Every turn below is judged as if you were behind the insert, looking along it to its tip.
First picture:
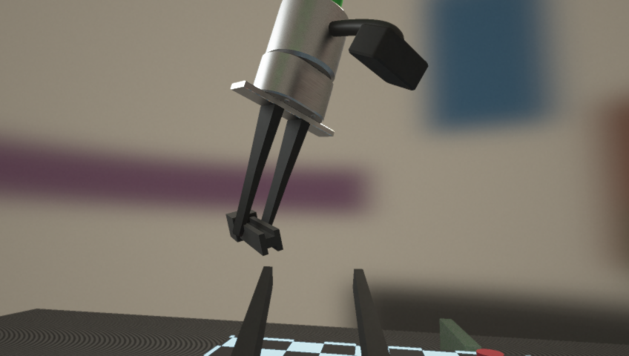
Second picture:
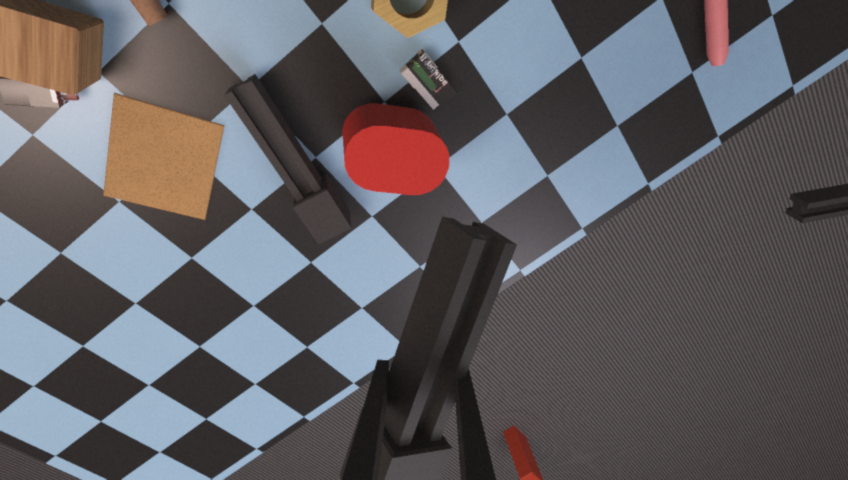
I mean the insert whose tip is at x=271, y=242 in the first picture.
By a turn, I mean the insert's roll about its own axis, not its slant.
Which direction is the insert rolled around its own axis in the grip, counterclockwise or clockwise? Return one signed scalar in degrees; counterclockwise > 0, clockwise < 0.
-32
